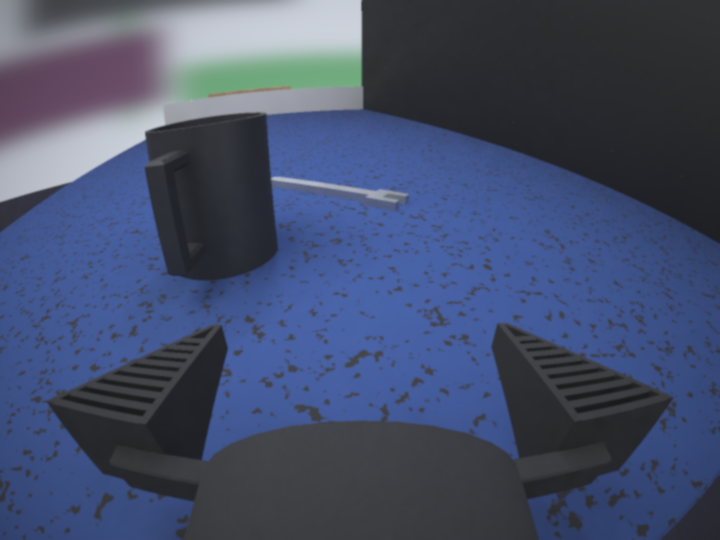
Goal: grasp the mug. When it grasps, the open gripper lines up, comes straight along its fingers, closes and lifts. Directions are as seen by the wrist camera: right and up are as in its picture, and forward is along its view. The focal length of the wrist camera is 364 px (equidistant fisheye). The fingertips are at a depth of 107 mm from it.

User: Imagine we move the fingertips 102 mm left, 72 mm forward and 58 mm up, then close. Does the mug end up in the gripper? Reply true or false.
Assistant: true
